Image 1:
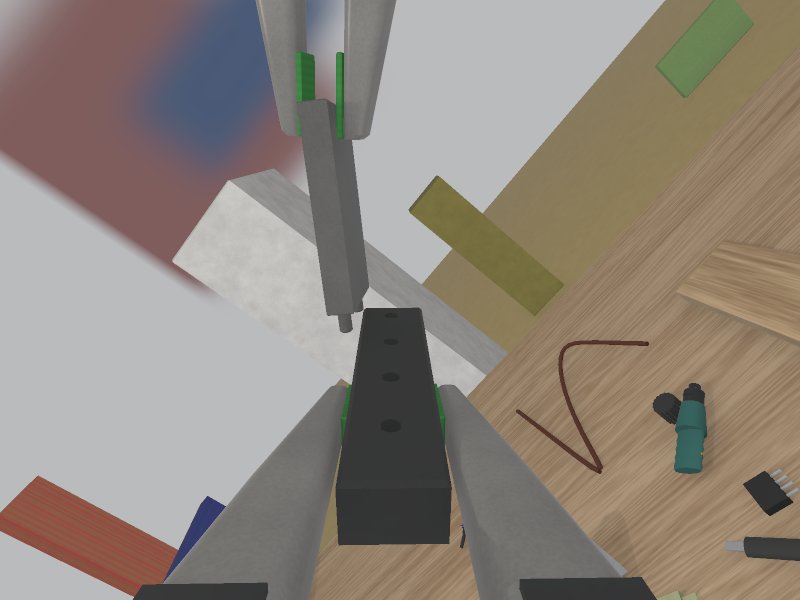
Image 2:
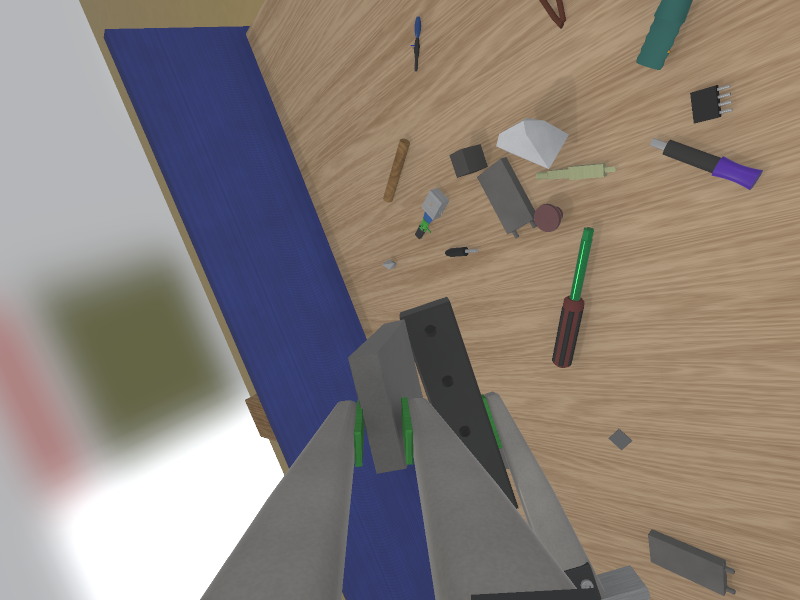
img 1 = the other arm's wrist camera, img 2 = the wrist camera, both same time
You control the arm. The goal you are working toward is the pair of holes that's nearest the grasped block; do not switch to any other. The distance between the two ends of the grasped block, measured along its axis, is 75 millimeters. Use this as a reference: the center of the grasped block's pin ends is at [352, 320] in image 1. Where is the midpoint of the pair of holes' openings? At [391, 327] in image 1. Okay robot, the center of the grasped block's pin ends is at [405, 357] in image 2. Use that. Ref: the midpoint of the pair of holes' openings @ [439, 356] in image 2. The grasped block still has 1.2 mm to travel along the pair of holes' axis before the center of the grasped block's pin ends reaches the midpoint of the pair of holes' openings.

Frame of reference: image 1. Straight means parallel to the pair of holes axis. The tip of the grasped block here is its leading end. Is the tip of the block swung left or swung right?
It's swung right.

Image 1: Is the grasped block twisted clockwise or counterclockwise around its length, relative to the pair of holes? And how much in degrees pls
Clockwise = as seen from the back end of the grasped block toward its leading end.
5° clockwise

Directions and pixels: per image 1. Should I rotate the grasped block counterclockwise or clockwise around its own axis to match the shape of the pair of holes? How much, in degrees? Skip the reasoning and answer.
5° counterclockwise

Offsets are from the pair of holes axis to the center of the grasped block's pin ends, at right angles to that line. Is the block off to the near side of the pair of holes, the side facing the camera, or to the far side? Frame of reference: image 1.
far

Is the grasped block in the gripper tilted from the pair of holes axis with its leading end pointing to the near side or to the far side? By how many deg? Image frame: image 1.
5° to the near side

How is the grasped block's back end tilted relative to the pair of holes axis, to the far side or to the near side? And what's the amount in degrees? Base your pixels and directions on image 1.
5° to the far side

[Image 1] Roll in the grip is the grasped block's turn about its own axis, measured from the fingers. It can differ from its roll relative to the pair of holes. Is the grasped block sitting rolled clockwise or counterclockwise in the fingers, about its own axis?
counterclockwise
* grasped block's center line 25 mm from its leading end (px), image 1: [344, 254]
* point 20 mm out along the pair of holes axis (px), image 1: [390, 275]
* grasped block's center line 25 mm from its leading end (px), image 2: [398, 371]
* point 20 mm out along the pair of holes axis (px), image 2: [442, 368]
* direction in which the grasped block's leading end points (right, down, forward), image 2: [0.13, -0.10, 0.99]
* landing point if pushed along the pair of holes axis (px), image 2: [405, 357]
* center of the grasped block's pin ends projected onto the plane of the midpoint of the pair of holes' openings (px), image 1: [352, 323]

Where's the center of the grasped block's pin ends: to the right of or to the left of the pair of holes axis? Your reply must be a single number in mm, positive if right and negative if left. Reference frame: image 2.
-15.0
